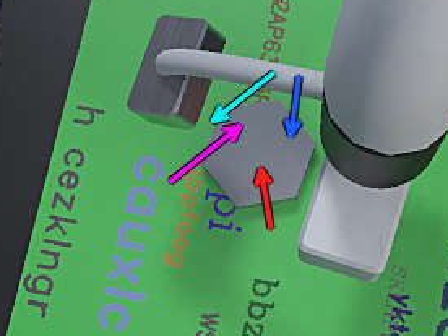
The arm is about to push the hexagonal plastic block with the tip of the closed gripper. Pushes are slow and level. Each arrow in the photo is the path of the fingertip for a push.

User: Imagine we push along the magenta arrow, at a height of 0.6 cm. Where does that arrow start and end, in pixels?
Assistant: From (171, 180) to (239, 126)

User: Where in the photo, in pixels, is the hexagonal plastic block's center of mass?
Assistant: (258, 154)

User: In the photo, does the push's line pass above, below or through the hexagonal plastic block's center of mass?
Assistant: Above it

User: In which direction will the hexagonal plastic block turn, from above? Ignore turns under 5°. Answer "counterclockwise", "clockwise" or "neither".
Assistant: clockwise
